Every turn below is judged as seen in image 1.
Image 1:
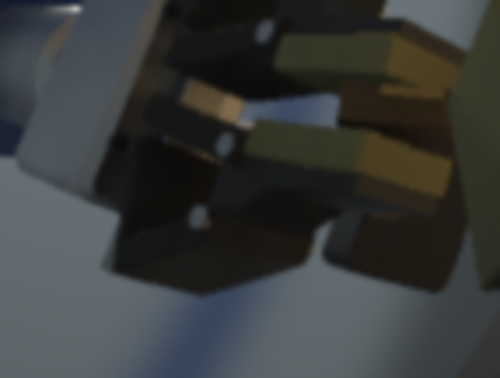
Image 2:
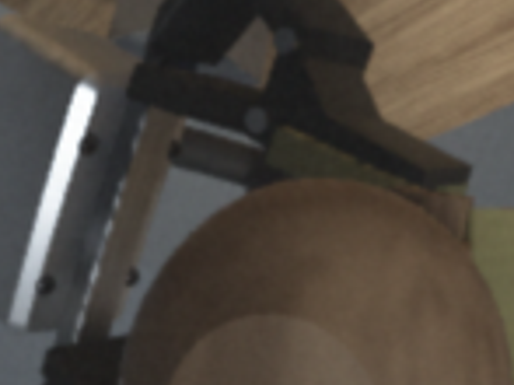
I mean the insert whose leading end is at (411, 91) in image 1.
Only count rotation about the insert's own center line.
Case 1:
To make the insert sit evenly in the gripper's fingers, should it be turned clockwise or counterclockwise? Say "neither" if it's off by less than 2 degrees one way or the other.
Clockwise
